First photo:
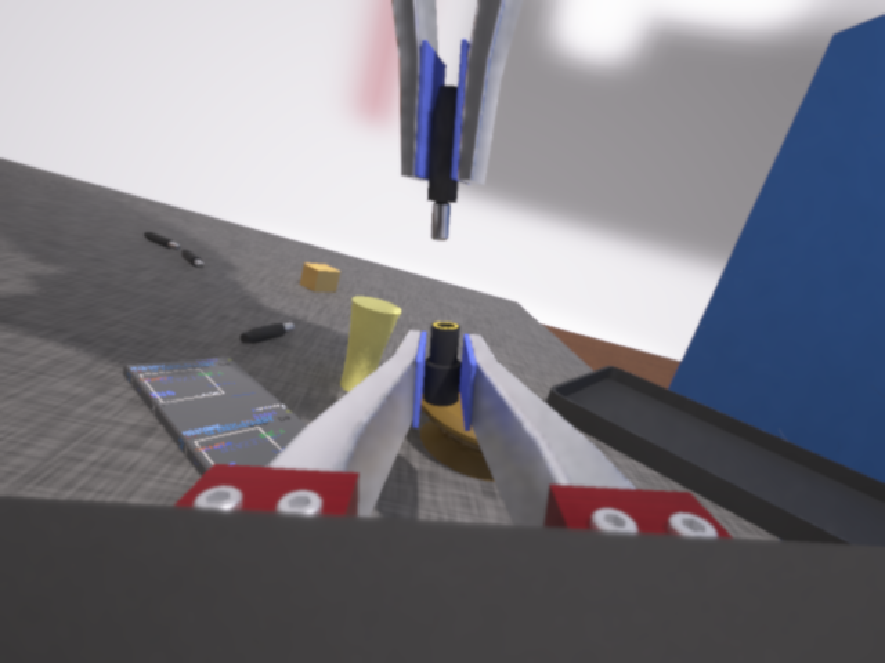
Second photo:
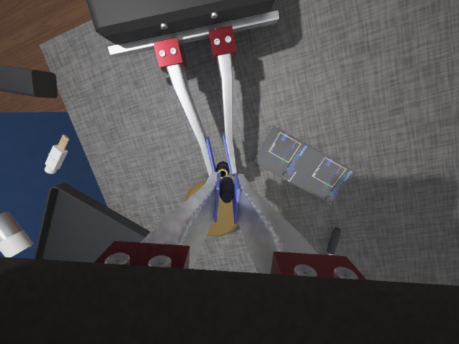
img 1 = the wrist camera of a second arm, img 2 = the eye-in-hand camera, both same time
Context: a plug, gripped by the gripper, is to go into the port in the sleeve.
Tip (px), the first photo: [439, 240]
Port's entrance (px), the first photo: [445, 325]
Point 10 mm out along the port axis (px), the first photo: [448, 294]
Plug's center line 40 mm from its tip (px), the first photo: [449, 90]
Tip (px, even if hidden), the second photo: [226, 178]
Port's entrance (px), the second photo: [222, 174]
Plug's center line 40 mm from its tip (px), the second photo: [226, 197]
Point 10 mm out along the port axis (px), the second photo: [222, 176]
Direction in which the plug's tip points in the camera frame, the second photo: [-0.01, -0.22, 0.97]
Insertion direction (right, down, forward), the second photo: [-0.02, -0.22, 0.98]
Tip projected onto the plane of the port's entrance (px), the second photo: [226, 170]
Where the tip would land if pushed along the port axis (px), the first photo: [433, 326]
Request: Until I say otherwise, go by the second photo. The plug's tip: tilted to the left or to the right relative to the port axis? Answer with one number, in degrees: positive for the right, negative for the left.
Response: 0
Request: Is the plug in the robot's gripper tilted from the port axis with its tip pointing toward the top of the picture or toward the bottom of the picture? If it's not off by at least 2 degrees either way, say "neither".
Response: neither
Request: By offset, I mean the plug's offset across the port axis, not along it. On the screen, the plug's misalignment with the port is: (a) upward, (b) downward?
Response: (a) upward
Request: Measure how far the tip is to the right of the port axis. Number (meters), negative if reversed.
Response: 0.0033
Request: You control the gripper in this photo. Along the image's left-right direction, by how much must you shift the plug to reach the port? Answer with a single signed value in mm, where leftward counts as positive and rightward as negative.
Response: +3.3 mm
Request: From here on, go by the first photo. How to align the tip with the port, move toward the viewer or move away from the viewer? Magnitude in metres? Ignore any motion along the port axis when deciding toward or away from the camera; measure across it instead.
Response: Away, 0.0021 m
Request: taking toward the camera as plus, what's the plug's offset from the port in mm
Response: +2.1 mm
